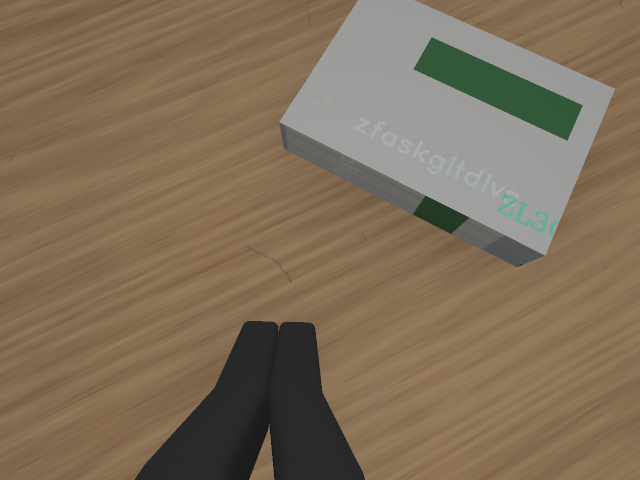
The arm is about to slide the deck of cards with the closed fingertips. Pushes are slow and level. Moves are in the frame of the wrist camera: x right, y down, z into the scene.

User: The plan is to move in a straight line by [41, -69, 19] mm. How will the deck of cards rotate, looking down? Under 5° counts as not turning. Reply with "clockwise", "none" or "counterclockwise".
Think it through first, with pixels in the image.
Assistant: The push goes from [279, 344] to [416, 106].
In the image, it goes mostly up.
The center of mass is at [441, 120]. Projected to the push's height, it's at [443, 116].
The push's line passes left of the center of mass.
Pushing up, left of the center of mass, turns it clockwise.
Answer: clockwise

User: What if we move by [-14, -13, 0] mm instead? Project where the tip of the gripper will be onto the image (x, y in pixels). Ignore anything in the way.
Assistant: [225, 294]
